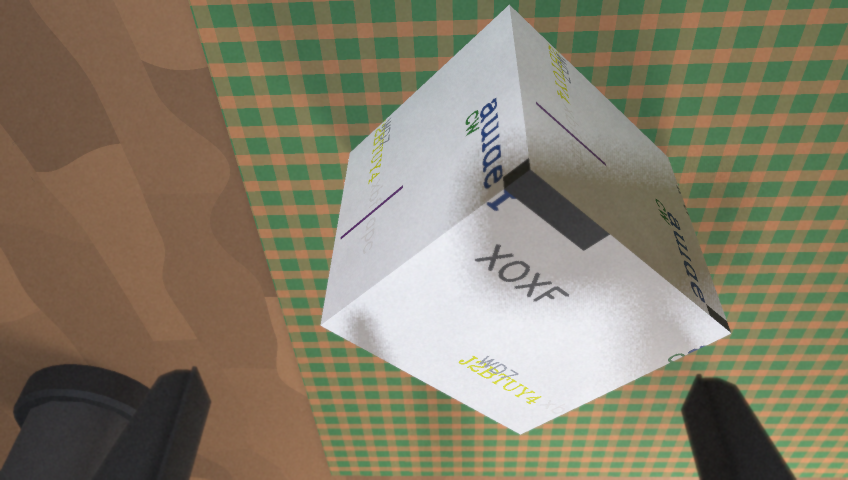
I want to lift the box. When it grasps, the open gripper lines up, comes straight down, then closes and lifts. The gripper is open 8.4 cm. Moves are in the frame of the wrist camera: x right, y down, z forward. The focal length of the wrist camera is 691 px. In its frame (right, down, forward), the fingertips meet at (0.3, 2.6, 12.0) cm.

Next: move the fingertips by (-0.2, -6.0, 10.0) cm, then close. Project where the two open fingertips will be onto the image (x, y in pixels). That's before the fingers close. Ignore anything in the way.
(298, 132) and (561, 134)

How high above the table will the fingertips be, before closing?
6.3 cm

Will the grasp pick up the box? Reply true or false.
false

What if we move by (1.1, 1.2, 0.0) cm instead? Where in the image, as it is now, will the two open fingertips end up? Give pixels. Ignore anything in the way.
(267, 454) and (752, 463)

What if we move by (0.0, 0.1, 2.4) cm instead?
(239, 366) and (641, 372)

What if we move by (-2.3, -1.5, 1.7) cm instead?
(114, 289) and (535, 294)

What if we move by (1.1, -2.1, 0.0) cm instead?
(266, 263) and (751, 268)

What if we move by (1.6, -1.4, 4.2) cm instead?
(327, 288) and (686, 292)

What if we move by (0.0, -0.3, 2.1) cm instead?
(237, 349) and (648, 355)
